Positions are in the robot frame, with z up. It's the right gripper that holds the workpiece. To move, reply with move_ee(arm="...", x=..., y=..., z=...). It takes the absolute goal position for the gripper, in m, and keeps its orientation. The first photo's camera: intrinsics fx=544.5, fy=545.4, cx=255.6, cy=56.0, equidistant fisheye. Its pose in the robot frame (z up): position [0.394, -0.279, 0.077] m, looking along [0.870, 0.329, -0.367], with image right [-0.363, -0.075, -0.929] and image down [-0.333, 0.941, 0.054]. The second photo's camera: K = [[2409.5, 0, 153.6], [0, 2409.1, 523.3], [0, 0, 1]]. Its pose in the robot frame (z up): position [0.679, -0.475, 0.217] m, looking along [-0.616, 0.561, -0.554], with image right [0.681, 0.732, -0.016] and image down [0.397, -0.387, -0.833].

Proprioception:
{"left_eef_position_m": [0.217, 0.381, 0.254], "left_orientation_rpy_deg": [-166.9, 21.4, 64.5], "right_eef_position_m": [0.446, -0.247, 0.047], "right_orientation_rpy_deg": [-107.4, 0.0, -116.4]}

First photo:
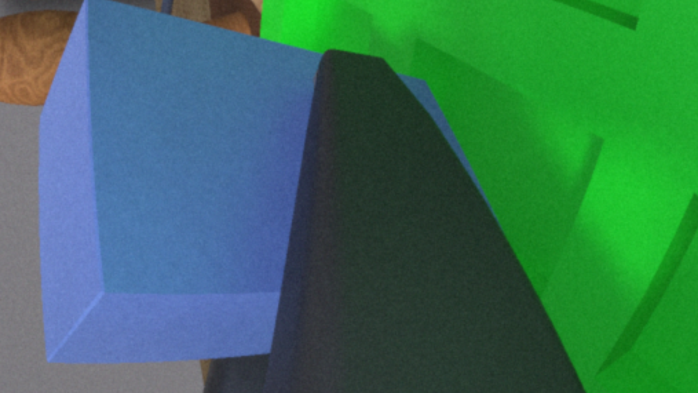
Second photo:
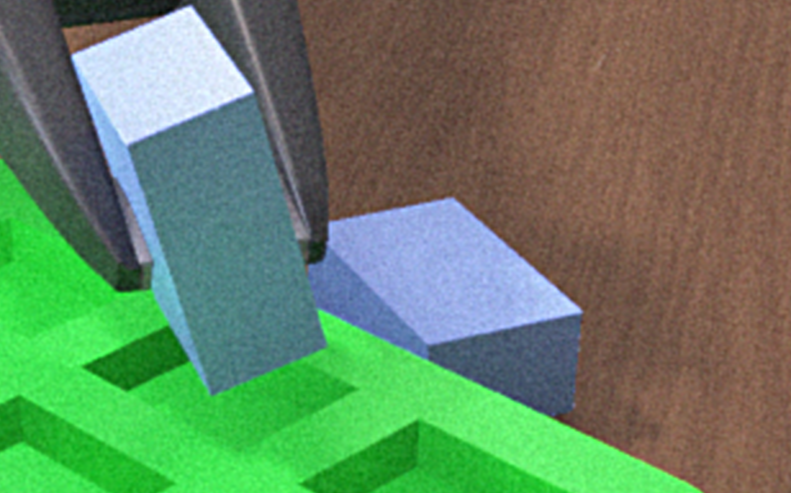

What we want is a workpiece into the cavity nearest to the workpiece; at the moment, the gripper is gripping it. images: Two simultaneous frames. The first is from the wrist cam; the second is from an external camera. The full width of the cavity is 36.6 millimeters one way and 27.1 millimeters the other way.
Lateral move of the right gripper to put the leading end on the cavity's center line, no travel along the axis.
move_ee(arm="right", x=0.446, y=-0.252, z=0.047)
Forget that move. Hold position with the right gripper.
move_ee(arm="right", x=0.446, y=-0.247, z=0.047)
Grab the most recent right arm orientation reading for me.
[-107.4, 0.0, -116.4]
